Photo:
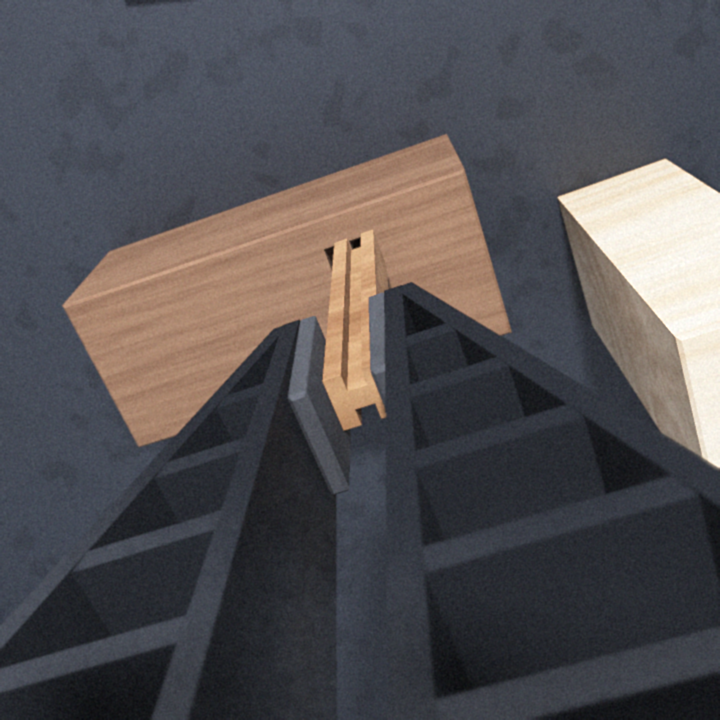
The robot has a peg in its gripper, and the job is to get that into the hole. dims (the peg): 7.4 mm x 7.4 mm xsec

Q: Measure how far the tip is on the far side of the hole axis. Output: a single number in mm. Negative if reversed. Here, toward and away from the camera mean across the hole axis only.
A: -3
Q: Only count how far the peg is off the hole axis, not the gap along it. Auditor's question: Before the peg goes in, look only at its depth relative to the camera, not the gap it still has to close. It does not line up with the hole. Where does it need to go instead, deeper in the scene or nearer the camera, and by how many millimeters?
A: Deeper in the scene, 3 mm
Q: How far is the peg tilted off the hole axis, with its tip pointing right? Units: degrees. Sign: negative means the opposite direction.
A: 0
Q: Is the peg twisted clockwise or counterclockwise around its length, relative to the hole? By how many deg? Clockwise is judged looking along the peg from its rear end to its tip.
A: 1 deg counterclockwise
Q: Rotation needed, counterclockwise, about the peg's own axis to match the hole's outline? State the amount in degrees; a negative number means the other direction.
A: -1
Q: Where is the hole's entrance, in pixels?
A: (352, 262)
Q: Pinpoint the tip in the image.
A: (360, 254)
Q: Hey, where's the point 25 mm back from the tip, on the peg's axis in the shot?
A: (360, 305)
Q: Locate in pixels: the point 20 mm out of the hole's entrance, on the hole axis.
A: (351, 300)
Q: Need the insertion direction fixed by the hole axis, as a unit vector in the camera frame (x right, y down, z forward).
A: [0.00, -0.43, 0.90]
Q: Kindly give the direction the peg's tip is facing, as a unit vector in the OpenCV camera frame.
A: [0.00, -0.44, 0.90]
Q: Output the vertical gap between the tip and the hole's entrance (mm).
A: 4
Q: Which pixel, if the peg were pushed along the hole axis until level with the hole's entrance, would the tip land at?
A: (360, 247)
